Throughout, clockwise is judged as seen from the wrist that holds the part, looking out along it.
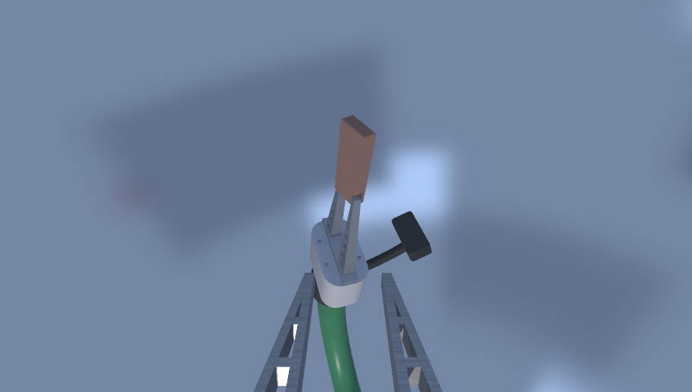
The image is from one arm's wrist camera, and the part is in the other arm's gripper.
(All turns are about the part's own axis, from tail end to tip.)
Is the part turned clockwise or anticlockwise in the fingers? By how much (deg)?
19° clockwise
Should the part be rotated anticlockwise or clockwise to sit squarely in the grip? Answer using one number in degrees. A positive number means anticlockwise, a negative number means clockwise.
19
